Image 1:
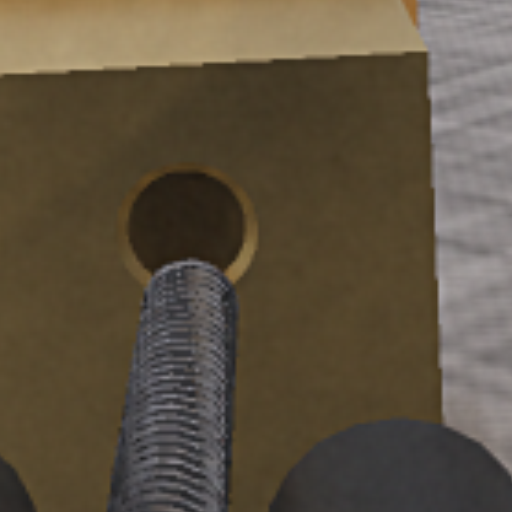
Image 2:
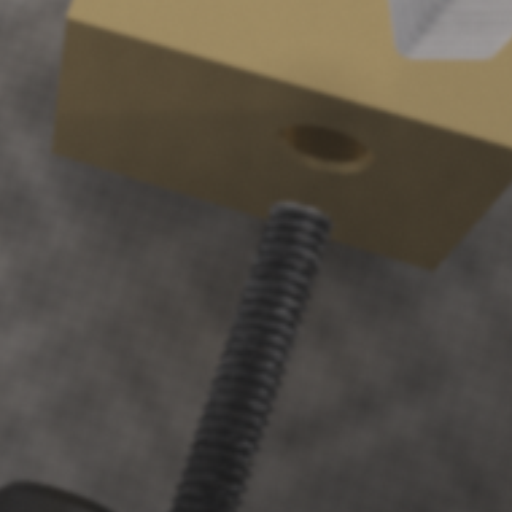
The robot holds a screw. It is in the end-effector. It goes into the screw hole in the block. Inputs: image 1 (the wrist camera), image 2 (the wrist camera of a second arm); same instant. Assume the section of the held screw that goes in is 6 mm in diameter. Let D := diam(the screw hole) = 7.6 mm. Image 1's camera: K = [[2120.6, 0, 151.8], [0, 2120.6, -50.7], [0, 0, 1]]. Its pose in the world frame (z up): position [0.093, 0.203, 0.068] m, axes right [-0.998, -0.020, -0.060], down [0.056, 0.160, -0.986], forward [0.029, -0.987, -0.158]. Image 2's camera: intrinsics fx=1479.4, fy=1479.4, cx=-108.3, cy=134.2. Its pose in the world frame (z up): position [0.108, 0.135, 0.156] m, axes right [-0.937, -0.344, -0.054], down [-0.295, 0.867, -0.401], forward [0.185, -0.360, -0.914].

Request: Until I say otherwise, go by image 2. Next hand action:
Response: Swing the screw's rear end 3 degrees to the right and 3 degrees nearer to the camera, pivoting on its tip. Shift the screw 3 mm nearer to the camera. Then slide it straight in.
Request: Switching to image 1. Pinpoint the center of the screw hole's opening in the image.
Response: (186, 231)
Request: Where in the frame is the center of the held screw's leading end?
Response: (190, 303)
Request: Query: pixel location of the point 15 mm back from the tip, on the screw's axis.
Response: (178, 410)
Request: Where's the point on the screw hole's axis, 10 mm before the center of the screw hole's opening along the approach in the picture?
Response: (185, 281)
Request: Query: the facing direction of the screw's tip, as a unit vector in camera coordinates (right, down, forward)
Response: [0.06, -0.22, 0.97]
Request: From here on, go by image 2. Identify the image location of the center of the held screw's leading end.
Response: (303, 214)
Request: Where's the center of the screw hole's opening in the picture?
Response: (322, 149)
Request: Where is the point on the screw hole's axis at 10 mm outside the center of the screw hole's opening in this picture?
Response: (296, 247)
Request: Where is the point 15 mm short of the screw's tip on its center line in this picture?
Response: (252, 364)
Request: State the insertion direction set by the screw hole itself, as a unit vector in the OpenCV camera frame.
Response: [0.34, -0.87, 0.36]
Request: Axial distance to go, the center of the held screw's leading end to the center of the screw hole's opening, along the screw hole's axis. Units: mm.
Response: 5 mm
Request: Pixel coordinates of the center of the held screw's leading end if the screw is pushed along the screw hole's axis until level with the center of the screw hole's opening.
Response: (317, 162)
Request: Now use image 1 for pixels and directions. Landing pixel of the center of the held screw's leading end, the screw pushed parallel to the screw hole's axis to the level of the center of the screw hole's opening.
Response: (190, 275)
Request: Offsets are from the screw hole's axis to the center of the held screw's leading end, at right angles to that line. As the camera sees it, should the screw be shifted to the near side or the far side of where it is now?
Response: the near side
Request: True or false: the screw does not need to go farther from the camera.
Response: True
